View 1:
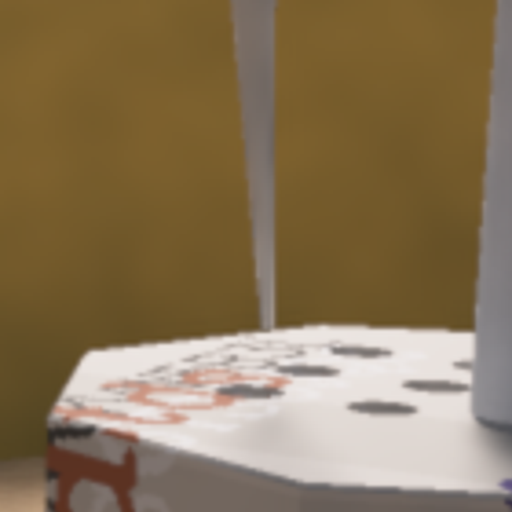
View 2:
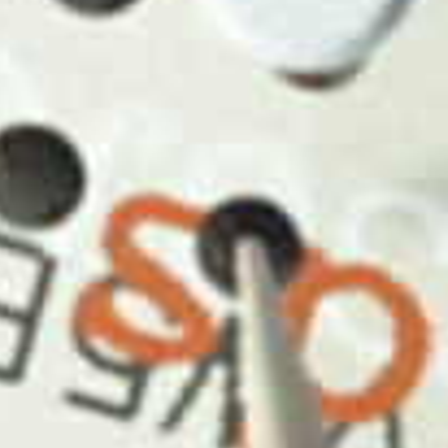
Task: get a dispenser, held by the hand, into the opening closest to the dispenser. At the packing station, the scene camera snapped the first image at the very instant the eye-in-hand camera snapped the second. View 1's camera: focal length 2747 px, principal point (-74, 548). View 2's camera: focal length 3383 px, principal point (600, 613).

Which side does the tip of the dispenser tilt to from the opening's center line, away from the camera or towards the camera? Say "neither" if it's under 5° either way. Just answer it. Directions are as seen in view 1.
away

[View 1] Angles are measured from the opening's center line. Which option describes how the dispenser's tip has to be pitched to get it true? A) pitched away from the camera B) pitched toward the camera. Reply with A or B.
B

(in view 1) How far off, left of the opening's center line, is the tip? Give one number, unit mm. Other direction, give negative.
-1.4

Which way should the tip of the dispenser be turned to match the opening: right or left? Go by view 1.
Left

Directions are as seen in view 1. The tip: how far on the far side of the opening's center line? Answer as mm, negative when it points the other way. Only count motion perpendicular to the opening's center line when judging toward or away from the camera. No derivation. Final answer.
-0.8

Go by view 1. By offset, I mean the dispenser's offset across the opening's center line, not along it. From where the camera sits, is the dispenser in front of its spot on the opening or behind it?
in front

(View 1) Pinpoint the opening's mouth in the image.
(249, 391)

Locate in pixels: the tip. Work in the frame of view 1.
(268, 327)

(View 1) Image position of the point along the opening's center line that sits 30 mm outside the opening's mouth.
(265, 58)

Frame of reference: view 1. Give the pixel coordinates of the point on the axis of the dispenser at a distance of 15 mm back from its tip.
(260, 164)

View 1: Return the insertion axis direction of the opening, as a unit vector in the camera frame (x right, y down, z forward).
[-0.02, 0.97, 0.24]

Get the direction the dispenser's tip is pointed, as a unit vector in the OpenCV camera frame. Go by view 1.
[0.09, 0.92, 0.37]

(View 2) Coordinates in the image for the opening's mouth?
(248, 249)

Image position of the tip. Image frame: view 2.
(249, 248)

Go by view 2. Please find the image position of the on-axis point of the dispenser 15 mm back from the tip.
(267, 334)

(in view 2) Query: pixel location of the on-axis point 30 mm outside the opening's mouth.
(188, 387)

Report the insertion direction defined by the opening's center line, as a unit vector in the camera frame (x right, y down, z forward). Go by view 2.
[0.00, -0.33, 0.94]

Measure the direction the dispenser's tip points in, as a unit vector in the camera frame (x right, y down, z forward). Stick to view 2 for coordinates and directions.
[-0.16, -0.40, 0.90]

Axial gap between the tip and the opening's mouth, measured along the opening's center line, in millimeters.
6.1 mm

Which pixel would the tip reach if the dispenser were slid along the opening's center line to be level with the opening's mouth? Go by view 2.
(260, 224)

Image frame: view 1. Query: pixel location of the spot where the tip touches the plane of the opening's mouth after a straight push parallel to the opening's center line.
(264, 393)
